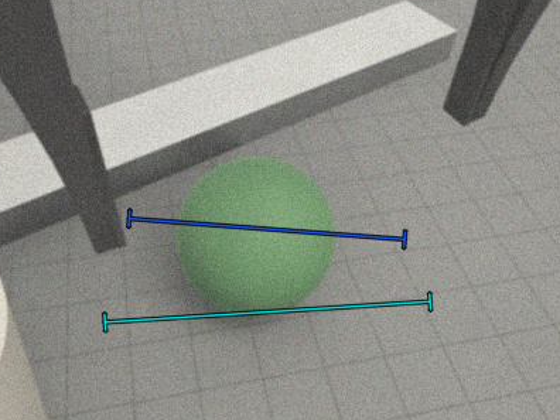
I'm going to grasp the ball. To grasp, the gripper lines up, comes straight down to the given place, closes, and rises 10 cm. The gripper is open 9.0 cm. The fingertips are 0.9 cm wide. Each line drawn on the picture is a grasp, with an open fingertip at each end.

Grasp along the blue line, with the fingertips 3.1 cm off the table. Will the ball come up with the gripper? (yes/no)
yes
